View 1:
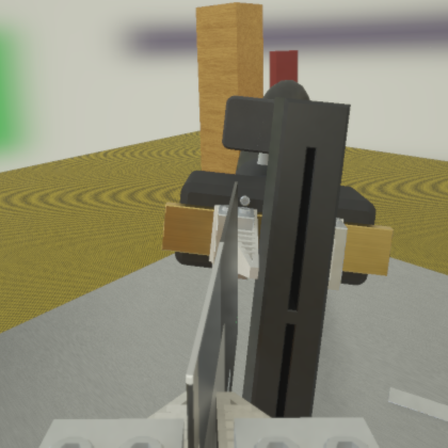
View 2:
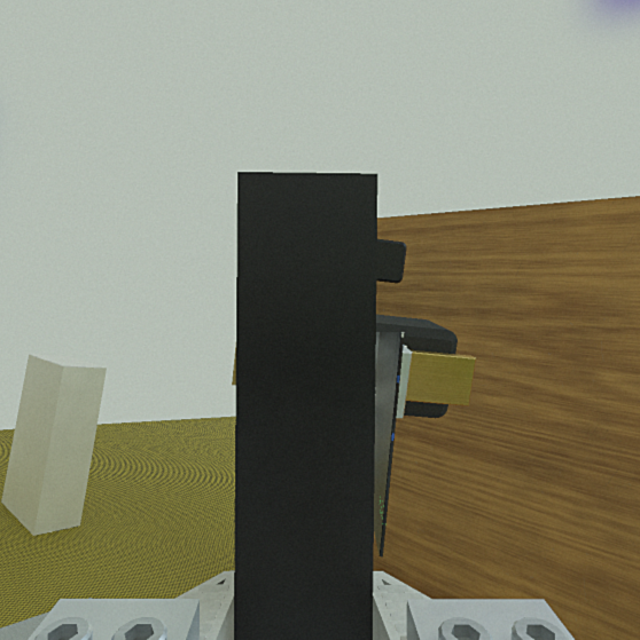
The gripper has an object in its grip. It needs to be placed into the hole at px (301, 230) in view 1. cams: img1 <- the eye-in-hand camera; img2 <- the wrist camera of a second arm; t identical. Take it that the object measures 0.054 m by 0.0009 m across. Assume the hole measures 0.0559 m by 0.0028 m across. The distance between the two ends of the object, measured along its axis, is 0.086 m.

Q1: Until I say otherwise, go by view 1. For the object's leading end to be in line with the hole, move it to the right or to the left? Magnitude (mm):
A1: 23 mm right
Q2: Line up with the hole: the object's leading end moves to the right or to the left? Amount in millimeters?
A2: 23 mm right
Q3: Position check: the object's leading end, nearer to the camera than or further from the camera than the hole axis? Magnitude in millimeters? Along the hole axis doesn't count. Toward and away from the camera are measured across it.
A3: 5 mm further
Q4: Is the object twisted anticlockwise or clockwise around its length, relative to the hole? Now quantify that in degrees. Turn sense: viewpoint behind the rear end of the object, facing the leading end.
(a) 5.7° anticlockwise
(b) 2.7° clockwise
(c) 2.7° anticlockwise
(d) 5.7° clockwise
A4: a
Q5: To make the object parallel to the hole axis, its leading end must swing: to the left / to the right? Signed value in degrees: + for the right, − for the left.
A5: -4.8
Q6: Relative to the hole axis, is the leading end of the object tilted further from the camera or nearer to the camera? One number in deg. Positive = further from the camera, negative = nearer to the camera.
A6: -3.9
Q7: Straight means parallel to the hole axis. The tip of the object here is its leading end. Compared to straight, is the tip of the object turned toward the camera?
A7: Yes
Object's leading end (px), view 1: (236, 259)
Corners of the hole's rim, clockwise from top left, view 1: (307, 147), (315, 148), (296, 311), (288, 310)
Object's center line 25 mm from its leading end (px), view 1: (230, 301)
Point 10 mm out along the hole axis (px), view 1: (306, 241)
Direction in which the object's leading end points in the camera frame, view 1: [0.12, -0.16, 0.98]
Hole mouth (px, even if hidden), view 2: (307, 397)
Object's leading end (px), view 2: (392, 442)
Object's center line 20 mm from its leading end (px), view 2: (383, 426)
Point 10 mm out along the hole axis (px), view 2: (307, 388)
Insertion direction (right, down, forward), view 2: [0.01, 0.01, -1.00]
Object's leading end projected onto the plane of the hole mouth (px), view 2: (394, 446)
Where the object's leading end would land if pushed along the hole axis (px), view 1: (236, 257)
